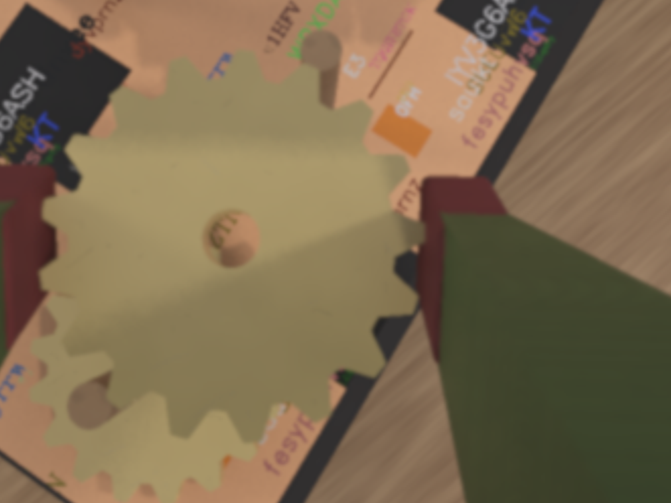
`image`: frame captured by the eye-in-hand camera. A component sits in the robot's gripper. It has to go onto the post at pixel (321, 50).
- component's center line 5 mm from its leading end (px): (232, 239)
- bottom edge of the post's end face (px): (321, 70)
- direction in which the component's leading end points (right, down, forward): [0.02, 0.22, 0.98]
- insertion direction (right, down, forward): [0.02, 0.22, 0.97]

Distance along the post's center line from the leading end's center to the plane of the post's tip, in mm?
Unclear from nearly end-on: probably 0 to 8 mm. A side view would help.
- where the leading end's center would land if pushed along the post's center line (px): (237, 241)
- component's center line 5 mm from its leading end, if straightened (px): (232, 238)

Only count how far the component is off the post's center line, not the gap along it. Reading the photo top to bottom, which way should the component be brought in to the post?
Toward the top

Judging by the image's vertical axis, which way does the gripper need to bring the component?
Up

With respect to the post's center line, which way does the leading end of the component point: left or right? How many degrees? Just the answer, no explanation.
0°

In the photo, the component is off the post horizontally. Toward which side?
The left side
